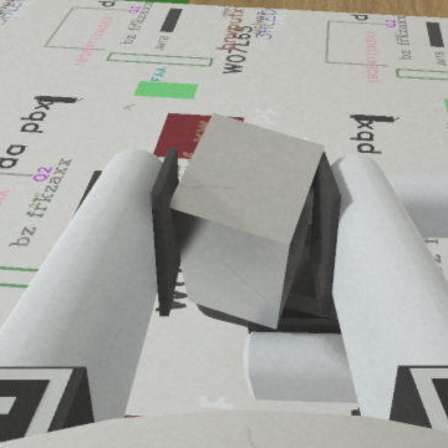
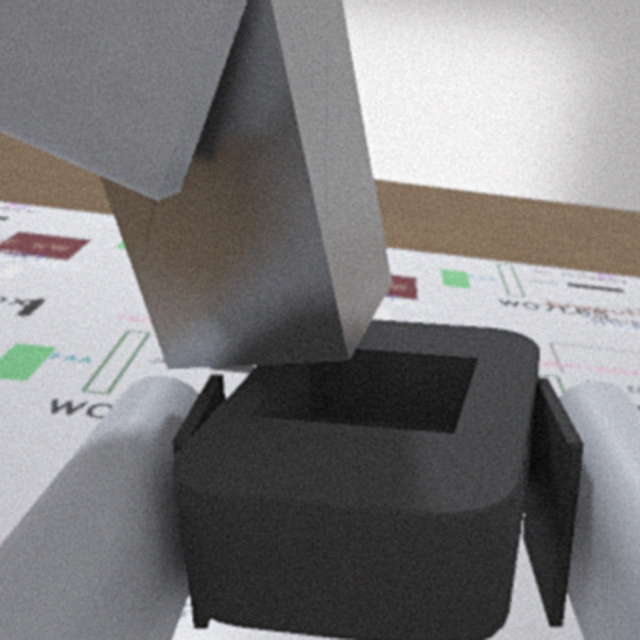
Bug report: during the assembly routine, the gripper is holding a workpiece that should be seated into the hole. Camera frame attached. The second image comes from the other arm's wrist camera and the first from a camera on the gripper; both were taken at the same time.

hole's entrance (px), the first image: x=284, y=253
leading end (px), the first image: x=247, y=275
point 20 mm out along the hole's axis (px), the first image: x=285, y=203
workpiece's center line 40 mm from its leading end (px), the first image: x=249, y=187
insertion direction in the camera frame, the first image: [-0.01, 0.59, 0.80]
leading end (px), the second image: x=286, y=323
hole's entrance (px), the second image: x=373, y=384
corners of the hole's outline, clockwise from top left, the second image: x=307, y=344, x=479, y=357, x=454, y=434, x=249, y=416
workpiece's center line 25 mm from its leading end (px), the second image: x=231, y=109
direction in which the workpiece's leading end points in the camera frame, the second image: [0.14, 0.81, 0.57]
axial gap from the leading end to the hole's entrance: 4.6 mm
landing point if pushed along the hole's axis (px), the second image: x=288, y=358
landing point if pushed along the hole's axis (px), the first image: x=248, y=285

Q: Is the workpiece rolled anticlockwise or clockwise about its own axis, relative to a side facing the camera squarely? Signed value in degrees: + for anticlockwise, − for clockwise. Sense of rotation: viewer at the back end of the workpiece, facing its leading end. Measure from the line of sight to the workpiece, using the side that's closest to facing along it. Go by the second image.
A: -24

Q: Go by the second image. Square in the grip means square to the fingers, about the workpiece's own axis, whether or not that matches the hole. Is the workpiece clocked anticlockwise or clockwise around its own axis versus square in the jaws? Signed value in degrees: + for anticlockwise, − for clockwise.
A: -19

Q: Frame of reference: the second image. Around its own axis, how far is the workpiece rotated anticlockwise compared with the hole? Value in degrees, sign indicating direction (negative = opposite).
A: -1

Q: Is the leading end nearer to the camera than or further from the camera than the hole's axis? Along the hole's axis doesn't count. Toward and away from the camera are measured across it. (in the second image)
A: further

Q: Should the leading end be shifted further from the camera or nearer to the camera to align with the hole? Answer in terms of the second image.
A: nearer

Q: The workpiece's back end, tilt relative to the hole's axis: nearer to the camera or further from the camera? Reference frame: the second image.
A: nearer

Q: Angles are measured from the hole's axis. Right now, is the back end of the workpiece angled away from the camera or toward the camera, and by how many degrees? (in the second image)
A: Toward the camera, 3 degrees

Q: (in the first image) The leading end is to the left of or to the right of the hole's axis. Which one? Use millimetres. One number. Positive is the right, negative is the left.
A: -9.7
